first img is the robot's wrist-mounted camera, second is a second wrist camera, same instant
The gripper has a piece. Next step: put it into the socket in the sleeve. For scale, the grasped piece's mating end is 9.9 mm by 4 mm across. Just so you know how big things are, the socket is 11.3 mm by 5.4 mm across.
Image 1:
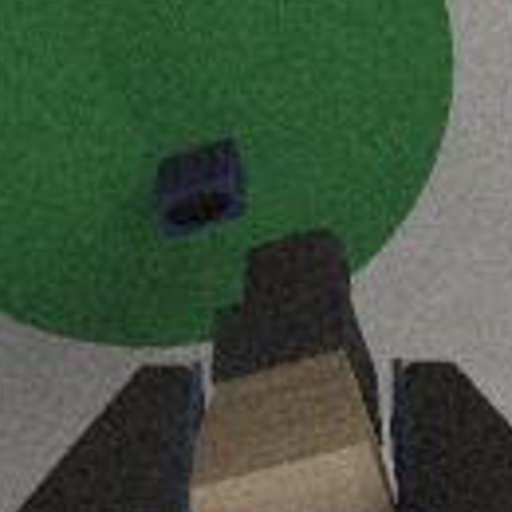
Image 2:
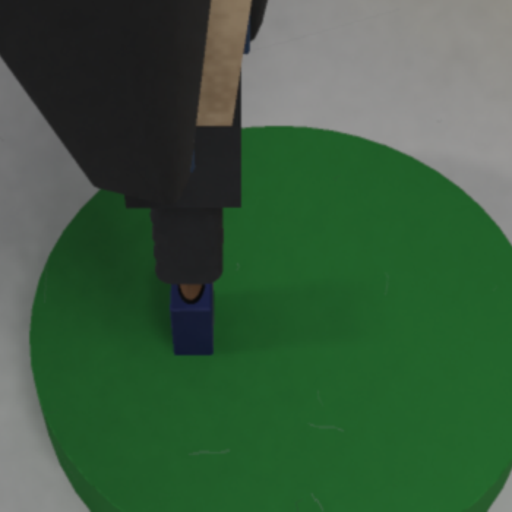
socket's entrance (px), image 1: [197, 209]

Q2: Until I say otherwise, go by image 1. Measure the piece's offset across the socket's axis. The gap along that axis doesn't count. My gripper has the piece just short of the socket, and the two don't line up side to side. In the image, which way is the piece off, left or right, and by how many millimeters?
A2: Right, 16.3 mm
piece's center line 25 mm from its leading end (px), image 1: [298, 330]
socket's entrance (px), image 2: [191, 280]
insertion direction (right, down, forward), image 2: [0.00, 0.72, 0.69]

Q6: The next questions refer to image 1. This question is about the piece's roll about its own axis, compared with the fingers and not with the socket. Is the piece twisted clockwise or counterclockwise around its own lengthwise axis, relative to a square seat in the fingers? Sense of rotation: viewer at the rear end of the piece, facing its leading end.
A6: counterclockwise
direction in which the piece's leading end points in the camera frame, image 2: [-0.01, 0.73, 0.69]

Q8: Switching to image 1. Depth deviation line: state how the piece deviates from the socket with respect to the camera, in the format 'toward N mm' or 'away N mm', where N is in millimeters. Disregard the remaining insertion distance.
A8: toward 8.4 mm

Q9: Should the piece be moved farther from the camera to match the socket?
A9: Yes
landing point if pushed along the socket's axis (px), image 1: [297, 170]
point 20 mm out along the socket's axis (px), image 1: [190, 266]
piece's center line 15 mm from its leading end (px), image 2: [188, 220]
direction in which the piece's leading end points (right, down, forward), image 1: [-0.01, -0.60, 0.80]

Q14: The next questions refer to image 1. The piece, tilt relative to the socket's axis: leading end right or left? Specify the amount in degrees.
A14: 0.3° right

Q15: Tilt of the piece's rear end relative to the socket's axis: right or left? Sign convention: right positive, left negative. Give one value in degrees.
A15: -0.3
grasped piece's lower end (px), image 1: [298, 243]
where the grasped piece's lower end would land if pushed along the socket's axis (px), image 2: [196, 359]
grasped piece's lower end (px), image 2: [191, 276]
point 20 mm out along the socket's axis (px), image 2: [187, 216]

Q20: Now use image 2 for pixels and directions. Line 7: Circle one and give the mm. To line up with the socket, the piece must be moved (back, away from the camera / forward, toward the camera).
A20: Back, away from the camera, 18.3 mm
